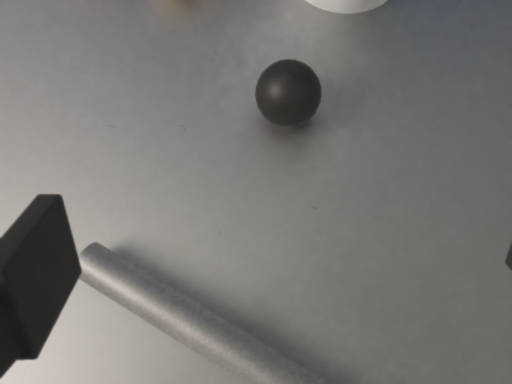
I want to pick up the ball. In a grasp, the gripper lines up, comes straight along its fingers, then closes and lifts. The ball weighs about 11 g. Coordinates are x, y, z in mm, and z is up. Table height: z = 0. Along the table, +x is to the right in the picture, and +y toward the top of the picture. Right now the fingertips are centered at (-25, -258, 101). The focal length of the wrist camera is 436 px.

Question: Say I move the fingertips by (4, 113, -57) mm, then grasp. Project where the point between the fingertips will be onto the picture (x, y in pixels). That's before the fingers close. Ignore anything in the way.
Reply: (285, 26)

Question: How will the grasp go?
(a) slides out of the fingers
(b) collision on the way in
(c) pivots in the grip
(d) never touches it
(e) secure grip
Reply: d

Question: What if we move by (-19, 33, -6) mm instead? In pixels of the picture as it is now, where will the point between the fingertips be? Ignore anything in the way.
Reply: (223, 122)

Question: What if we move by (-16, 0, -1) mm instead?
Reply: (228, 230)
